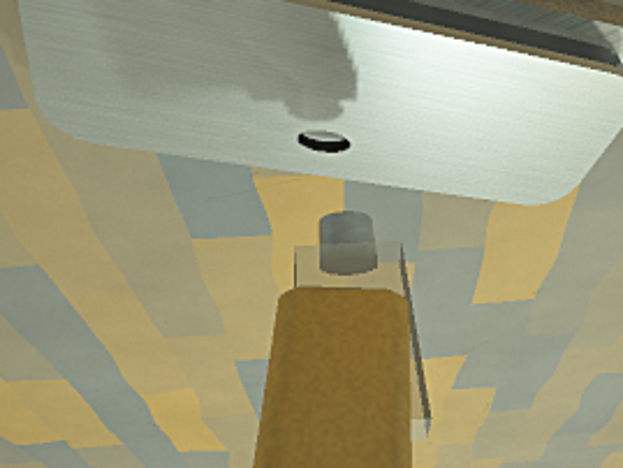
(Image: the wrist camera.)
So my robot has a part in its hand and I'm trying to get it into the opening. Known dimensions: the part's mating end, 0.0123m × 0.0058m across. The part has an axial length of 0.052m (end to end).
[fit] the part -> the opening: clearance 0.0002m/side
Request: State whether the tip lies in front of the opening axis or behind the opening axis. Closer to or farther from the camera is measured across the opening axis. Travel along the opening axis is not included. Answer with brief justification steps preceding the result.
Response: Tip at [345, 220], opening at [324, 141]
Gap along the axis ≈ 22.5 mm
Pushed straight in, it lands at [341, 150]
Its miss has a component of 8.9 px away from the viewer
Scale that way ≈ 2.98 px/mm
Offset = 8.9 / 2.98 = 3.0 mm
Answer: behind

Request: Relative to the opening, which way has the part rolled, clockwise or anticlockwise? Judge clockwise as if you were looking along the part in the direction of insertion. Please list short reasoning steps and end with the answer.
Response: Across its tip, its midline runs from [319, 221] to [370, 218]
Matched to the opening, that would run from [320, 216] to [369, 223]
So it's rolled about 14° anticlockwise
Answer: anticlockwise

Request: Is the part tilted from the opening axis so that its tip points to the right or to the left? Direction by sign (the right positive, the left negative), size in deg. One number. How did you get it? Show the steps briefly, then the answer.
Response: Tip at [345, 220]
10 mm back along its center line: [348, 252]
If it were straight, that would be at [347, 255]
The difference has a component of 0.9 px to the right
At about 4.64 px/mm, that's 0.9 / 4.64 = 0.2 mm
Its rear end leans asin(0.2 / 10) = 1° that way, so its tip points to the left
Answer: -1

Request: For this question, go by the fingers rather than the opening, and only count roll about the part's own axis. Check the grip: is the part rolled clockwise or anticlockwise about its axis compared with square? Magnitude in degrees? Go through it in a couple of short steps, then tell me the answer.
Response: Across its tip, its midline runs from [319, 221] to [370, 218]
Square in the fingers, that would run from [319, 221] to [370, 218]
So it's rolled about 0°
Answer: 0 degrees

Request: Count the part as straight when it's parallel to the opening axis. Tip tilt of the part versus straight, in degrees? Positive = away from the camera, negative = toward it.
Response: +6°

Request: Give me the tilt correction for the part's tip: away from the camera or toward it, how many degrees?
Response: Toward the camera, 6°

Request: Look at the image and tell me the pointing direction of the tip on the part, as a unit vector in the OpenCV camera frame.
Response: [-0.11, -0.73, 0.68]

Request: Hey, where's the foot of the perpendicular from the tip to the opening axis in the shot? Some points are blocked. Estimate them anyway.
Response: [326, 212]
